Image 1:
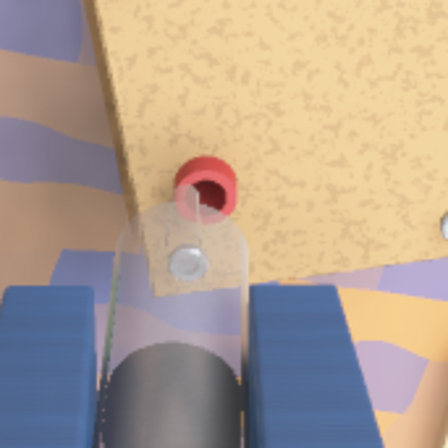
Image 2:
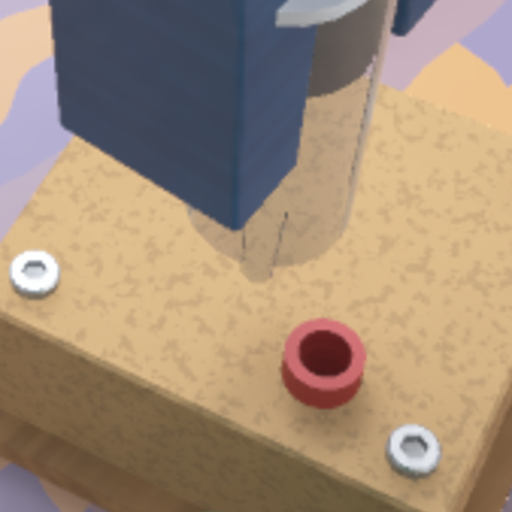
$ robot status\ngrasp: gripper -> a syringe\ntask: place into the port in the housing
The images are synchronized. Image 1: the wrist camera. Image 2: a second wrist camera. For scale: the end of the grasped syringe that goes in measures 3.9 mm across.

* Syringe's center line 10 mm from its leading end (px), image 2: (265, 212)
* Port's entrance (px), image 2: (325, 353)
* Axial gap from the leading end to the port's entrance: 11.5 mm
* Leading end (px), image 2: (257, 268)

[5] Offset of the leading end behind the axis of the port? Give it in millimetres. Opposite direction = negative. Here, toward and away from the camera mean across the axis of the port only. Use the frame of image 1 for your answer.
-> -7.2
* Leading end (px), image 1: (185, 195)
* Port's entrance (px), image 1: (206, 197)
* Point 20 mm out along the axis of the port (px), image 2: (347, 237)
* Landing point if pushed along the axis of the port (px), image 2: (248, 333)
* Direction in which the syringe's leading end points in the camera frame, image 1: [0.01, -0.56, 0.83]

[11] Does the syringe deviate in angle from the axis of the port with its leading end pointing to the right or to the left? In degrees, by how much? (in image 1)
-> 2° right

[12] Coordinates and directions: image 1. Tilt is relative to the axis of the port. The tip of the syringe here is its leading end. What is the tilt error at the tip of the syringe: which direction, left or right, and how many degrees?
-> Right, 2°
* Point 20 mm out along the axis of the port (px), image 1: (209, 286)

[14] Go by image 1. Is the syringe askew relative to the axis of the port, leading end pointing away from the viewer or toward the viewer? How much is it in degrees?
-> 2° toward

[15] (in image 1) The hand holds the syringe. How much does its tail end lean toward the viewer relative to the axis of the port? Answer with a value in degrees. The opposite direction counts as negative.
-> -2
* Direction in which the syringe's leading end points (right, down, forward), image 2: [0.00, 0.62, 0.79]
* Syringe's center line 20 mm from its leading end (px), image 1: (180, 295)

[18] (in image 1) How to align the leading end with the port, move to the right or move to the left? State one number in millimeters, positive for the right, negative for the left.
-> 2.5

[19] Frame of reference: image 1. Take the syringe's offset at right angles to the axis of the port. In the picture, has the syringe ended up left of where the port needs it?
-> Yes
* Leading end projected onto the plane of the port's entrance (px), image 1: (184, 148)
